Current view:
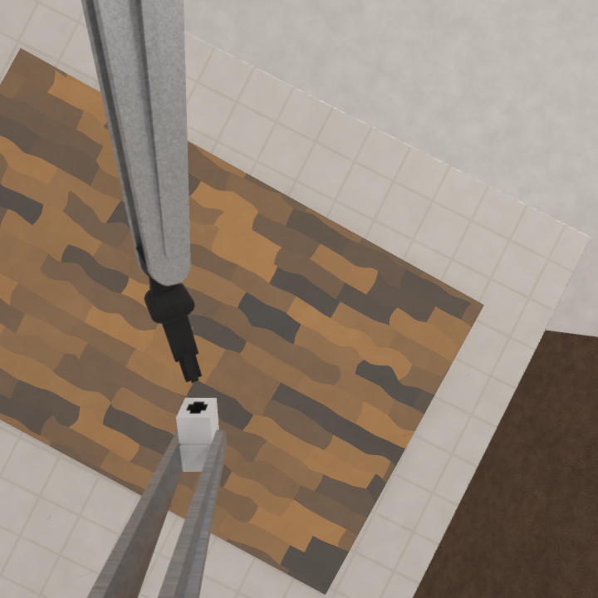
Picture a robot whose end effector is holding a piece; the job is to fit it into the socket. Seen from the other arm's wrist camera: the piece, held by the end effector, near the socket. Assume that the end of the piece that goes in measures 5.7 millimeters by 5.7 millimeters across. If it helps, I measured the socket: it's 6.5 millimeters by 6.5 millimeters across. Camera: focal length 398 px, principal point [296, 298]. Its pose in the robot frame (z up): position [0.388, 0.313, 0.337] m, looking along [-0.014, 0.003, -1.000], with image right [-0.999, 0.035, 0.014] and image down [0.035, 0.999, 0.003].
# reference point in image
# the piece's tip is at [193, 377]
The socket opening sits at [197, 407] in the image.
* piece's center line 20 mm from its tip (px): [178, 332]
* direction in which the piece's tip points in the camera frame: [0.09, 0.84, 0.54]
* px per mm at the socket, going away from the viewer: 1.6
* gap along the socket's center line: 10 mm
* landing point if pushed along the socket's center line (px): [195, 402]
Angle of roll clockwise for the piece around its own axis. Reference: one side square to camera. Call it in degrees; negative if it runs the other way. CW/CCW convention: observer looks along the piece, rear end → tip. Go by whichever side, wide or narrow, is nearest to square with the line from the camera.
-4
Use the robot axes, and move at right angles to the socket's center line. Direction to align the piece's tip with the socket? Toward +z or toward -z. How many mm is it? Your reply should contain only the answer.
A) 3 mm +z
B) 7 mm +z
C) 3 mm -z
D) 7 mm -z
A
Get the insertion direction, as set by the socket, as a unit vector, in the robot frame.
[0.03, 0.94, -0.34]
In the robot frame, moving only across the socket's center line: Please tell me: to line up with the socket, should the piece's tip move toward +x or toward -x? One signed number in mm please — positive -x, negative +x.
+1
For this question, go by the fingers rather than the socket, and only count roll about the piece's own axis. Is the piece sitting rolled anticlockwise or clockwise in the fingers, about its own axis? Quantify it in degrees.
12 deg clockwise
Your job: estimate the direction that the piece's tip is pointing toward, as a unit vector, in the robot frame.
[-0.07, 0.84, -0.54]
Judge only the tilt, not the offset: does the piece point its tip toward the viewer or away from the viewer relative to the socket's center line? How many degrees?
11 deg away
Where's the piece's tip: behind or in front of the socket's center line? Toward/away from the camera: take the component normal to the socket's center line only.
behind
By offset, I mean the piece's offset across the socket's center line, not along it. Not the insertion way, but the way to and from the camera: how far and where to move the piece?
3 mm closer to the camera
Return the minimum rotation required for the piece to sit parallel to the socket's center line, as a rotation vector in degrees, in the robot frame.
[13, -2, -5]
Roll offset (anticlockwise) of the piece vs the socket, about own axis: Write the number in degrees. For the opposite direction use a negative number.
+28
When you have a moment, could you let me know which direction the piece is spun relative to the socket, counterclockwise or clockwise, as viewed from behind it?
Counterclockwise
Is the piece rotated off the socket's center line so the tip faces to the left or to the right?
right
